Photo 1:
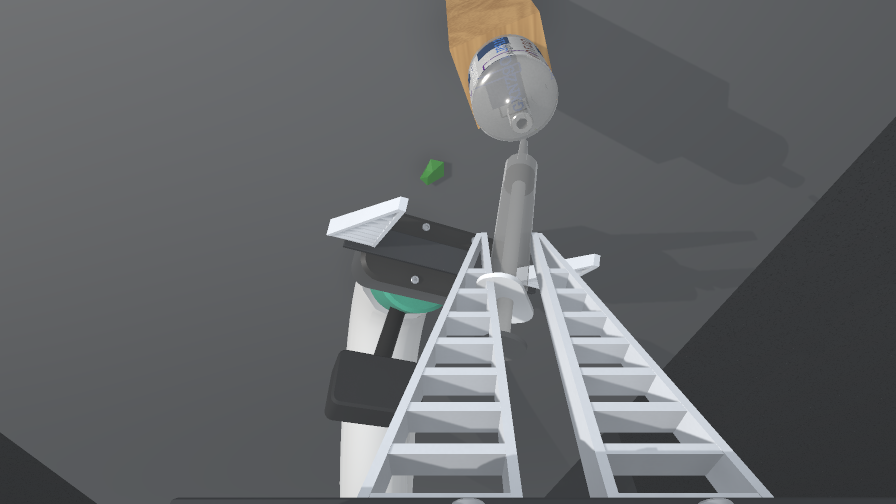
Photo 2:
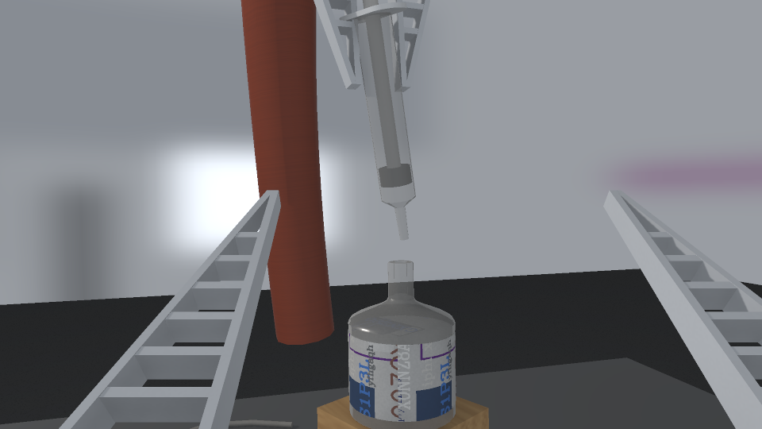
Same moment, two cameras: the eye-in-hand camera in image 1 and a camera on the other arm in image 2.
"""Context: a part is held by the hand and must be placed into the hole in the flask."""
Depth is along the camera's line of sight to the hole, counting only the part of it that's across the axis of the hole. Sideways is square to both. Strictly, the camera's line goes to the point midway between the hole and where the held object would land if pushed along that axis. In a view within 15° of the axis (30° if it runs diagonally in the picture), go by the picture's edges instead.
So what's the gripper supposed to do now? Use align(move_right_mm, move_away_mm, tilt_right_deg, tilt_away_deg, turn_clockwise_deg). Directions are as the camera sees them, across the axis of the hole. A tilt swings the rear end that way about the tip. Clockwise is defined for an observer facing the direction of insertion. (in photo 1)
align(1.6, -3.4, 14, -3, 0)
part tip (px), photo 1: (524, 142)
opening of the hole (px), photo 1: (522, 123)
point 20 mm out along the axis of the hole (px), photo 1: (530, 147)
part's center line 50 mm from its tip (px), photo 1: (513, 233)
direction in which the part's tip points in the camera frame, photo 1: [0.19, -0.77, 0.61]
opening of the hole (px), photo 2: (400, 261)
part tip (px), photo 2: (404, 238)
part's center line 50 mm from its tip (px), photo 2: (384, 97)
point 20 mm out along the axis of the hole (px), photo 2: (399, 207)
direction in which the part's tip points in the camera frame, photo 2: [0.15, 0.96, 0.24]
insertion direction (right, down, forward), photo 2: [0.01, 1.00, 0.03]
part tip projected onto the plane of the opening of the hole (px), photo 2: (404, 263)
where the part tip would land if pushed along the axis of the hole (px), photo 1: (520, 132)
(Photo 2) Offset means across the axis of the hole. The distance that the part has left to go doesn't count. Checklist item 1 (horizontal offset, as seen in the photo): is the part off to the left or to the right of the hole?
Right
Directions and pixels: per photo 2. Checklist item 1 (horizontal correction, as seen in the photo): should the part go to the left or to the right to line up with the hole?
Left
